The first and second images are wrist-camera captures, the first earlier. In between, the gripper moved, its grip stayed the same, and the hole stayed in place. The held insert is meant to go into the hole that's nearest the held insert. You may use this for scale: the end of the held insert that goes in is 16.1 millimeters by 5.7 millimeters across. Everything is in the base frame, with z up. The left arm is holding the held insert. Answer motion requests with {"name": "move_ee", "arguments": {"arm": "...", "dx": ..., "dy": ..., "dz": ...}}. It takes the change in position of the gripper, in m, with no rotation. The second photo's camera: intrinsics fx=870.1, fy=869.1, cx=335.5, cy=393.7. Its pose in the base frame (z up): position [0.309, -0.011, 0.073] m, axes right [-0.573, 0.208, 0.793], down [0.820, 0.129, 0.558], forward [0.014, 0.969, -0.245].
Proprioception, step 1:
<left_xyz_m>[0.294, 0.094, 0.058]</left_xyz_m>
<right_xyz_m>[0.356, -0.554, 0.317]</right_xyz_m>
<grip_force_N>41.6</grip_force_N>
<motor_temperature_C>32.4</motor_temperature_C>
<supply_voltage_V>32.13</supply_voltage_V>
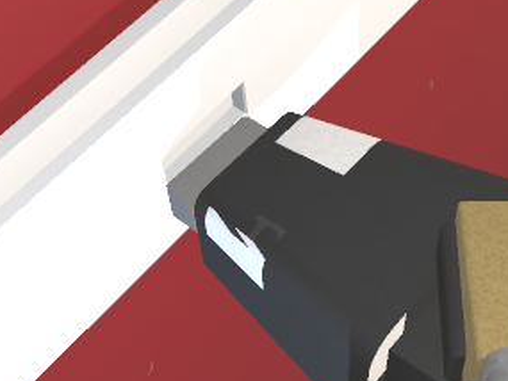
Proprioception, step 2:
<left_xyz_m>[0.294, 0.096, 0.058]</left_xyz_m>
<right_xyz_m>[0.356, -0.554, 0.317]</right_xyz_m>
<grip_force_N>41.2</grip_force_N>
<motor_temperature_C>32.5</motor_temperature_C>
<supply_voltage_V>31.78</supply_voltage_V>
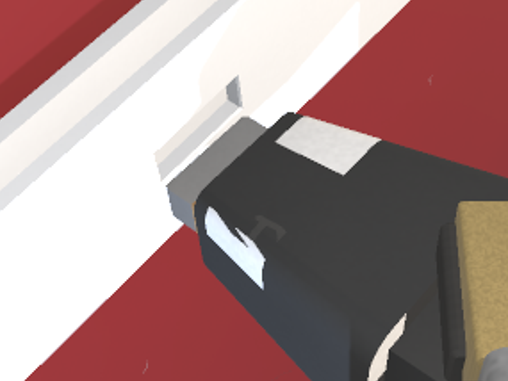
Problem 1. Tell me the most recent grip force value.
41.2 N

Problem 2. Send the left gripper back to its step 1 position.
{"name": "move_ee", "arguments": {"arm": "left", "dx": 0.000, "dy": -0.002, "dz": 0.000}}

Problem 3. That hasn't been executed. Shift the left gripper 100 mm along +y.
{"name": "move_ee", "arguments": {"arm": "left", "dx": 0.000, "dy": 0.100, "dz": 0.000}}

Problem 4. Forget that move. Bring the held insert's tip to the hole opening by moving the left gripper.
{"name": "move_ee", "arguments": {"arm": "left", "dx": -0.003, "dy": -0.001, "dz": -0.003}}
